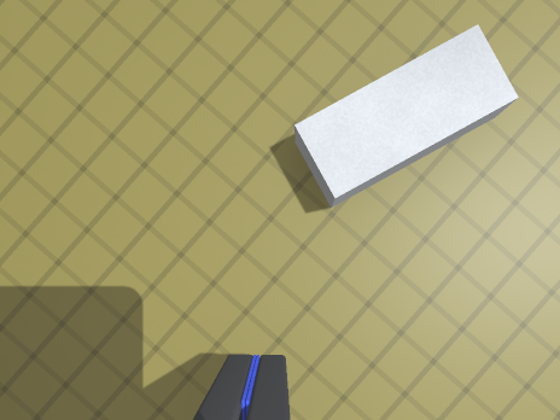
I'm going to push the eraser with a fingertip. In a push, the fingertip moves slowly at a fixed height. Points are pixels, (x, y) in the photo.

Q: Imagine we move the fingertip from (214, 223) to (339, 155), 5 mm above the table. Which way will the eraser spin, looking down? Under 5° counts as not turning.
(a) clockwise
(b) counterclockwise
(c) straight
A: c
